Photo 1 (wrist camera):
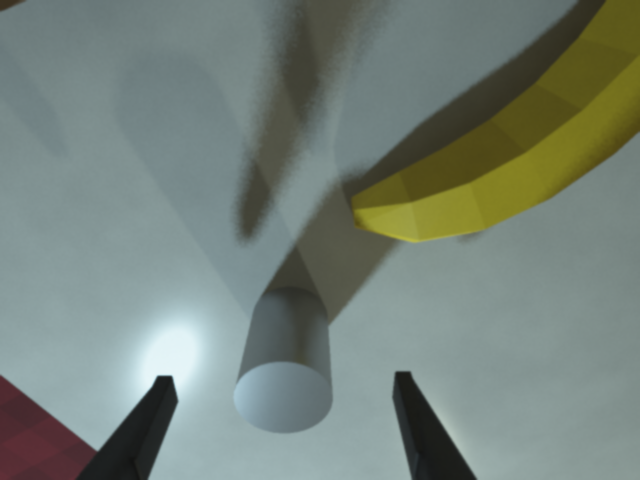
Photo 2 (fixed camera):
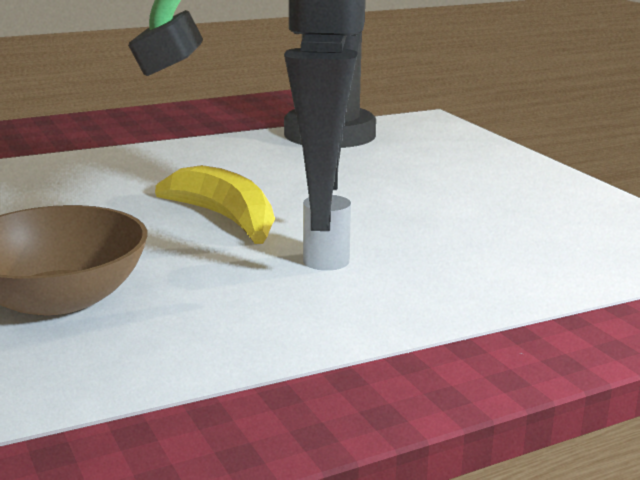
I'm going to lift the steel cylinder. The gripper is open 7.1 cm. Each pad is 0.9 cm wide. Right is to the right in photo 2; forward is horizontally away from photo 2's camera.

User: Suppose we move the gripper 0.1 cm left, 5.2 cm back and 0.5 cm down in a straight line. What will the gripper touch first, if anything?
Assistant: The steel cylinder
